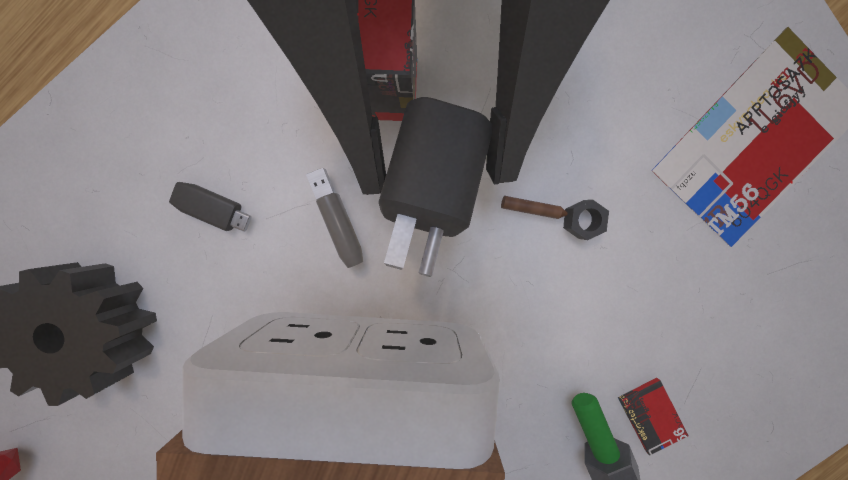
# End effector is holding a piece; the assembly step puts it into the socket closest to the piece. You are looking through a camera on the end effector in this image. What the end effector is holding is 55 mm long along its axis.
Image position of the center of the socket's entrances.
(410, 340)

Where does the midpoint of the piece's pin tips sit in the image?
(408, 271)

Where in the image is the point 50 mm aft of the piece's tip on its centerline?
(444, 137)

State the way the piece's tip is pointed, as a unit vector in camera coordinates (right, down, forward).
[-0.25, 0.96, -0.14]

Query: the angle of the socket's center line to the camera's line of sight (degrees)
67°

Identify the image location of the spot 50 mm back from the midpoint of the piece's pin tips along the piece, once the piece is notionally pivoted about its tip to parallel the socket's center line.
(417, 119)

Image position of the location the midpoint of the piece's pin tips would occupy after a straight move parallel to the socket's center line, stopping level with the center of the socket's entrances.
(404, 336)

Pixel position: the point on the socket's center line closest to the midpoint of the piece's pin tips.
(415, 273)

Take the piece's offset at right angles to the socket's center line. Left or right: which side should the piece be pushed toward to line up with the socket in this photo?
right

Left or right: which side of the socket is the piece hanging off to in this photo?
left

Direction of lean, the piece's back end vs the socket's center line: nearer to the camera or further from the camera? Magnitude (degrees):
Further, 13°

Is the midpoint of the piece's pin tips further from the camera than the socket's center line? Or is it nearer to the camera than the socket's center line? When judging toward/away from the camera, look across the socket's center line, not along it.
Further

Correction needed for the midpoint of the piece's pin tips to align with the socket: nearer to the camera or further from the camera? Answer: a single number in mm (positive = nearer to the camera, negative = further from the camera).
3

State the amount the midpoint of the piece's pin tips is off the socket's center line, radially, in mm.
4 mm
